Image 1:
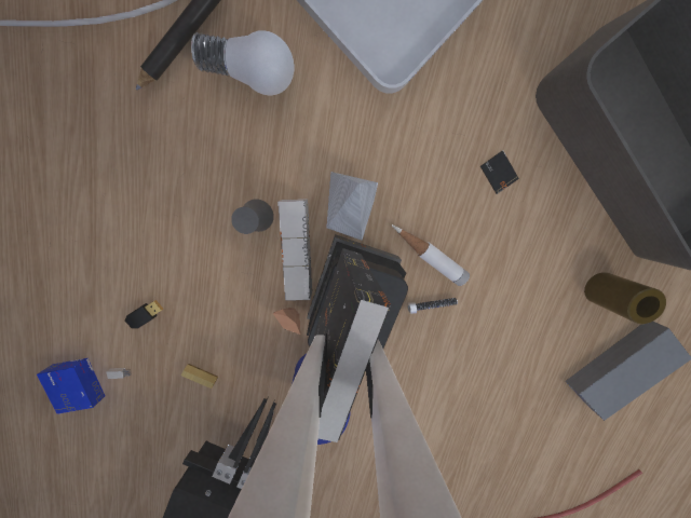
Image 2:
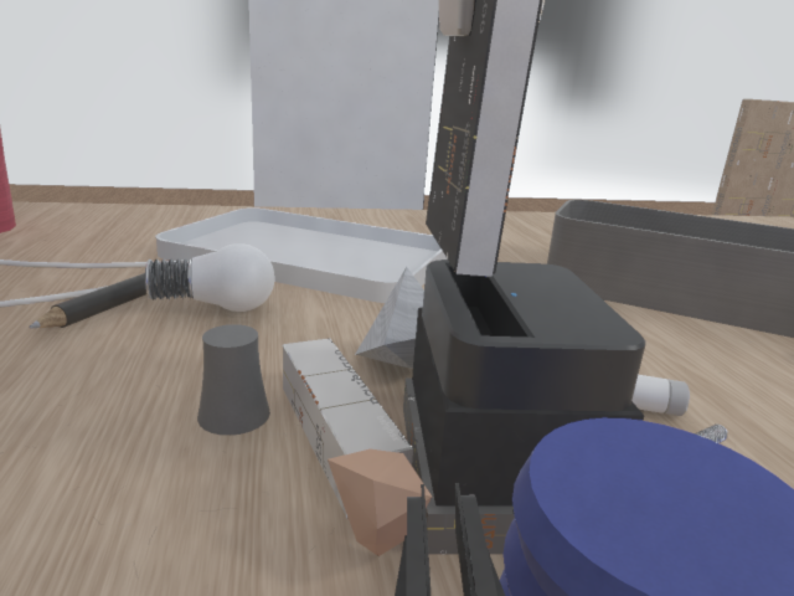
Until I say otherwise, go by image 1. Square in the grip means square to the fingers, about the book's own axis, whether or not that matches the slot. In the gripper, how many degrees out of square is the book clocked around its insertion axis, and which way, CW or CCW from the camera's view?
18° CW

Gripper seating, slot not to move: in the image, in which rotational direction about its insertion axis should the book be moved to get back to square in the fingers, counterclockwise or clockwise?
Counterclockwise

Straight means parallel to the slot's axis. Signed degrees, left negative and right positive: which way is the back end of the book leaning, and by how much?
+3°

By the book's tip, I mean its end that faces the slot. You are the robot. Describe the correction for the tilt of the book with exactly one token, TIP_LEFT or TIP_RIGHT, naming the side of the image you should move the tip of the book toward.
TIP_RIGHT

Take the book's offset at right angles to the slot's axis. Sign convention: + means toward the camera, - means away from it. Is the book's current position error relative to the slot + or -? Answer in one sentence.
The error is +.

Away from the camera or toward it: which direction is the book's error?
Toward the camera.

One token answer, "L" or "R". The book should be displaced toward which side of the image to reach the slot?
R
